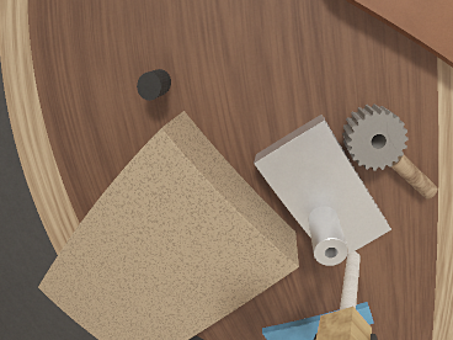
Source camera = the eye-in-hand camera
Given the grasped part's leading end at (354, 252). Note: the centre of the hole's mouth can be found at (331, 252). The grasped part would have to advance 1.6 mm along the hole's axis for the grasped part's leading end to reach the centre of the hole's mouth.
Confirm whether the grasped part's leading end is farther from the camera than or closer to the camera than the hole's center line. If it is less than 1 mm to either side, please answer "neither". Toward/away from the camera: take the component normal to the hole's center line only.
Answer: farther
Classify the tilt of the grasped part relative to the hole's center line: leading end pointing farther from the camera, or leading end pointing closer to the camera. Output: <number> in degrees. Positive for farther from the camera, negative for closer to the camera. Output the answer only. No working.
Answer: +3
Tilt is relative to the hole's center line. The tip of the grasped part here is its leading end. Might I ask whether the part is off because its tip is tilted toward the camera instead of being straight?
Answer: No
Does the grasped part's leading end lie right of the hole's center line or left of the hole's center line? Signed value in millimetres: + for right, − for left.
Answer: +11.9
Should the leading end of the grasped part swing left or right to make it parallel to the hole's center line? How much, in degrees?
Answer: left, 16°
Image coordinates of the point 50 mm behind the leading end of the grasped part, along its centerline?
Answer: (346, 323)
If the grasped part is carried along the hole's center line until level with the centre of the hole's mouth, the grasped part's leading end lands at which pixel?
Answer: (353, 250)
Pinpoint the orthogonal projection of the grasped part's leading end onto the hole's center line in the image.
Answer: (331, 254)
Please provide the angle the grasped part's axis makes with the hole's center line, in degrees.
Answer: 16°
